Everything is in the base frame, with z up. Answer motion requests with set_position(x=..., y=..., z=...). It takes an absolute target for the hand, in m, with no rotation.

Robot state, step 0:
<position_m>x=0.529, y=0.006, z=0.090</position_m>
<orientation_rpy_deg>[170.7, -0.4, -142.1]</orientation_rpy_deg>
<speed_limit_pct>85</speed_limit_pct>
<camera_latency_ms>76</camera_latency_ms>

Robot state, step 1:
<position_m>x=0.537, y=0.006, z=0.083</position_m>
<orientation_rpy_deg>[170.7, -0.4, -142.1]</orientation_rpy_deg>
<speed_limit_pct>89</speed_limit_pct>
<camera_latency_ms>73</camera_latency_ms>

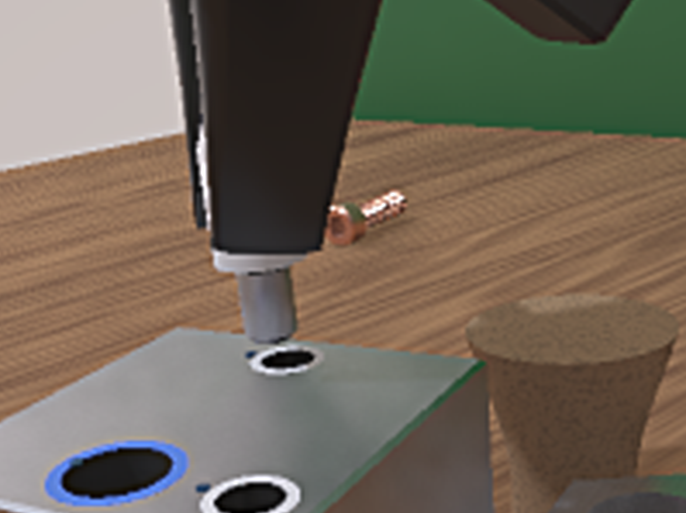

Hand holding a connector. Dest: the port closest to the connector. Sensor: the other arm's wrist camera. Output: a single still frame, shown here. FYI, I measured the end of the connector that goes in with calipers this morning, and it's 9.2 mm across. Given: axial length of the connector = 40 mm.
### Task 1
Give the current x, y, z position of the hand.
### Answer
x=0.537, y=0.006, z=0.083
